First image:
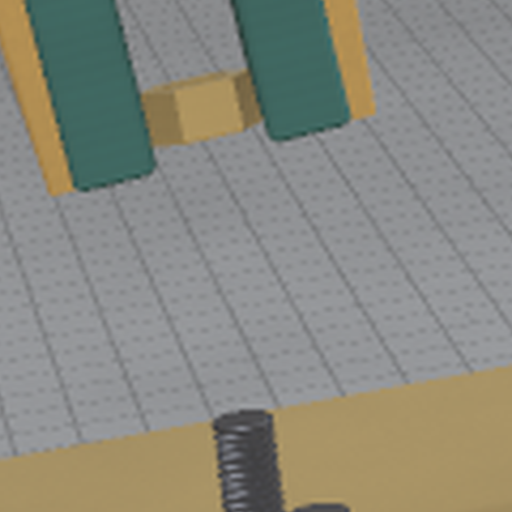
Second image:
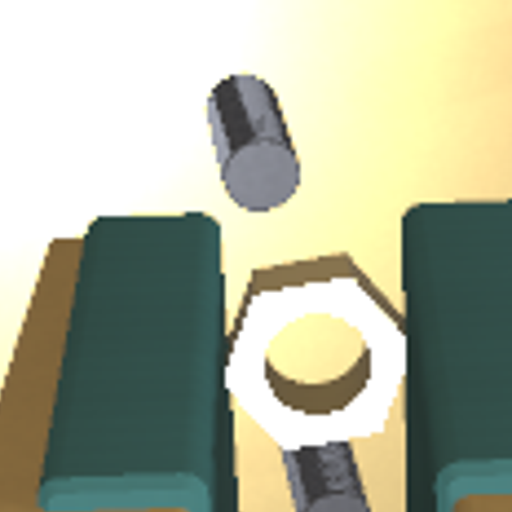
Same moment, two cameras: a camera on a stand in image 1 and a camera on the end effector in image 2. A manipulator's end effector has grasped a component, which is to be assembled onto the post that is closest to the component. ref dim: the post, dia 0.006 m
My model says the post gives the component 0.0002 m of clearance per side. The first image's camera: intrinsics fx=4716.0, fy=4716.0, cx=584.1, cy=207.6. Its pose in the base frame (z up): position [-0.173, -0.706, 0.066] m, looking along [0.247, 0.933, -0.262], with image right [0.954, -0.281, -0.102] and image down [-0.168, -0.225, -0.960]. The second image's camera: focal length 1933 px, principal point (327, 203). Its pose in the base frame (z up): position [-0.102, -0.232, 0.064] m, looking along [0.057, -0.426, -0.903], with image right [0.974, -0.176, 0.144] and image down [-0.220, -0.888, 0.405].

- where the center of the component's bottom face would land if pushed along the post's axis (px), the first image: (241, 414)
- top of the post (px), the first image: (242, 418)

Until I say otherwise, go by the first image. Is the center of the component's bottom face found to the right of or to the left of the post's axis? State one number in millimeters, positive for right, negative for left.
0
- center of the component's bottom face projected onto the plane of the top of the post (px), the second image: (261, 159)

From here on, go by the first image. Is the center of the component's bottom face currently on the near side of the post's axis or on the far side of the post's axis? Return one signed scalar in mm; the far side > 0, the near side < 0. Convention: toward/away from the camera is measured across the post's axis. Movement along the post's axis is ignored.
+1

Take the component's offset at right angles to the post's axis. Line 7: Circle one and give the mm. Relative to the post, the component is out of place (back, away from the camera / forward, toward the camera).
Back, away from the camera, 1 mm
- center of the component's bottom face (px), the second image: (313, 334)
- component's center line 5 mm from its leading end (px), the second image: (317, 364)
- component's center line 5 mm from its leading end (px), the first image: (194, 82)
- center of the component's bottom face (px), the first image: (206, 135)
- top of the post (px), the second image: (262, 176)
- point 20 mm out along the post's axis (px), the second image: (298, 300)

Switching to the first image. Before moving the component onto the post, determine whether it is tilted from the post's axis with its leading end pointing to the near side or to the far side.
near side

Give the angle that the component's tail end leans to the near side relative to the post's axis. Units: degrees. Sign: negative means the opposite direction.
-8
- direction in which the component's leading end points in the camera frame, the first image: [0.20, 0.97, 0.13]

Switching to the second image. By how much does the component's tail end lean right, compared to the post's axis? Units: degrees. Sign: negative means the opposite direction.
-3

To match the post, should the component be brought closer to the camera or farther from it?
Farther

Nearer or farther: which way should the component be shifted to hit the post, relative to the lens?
Farther
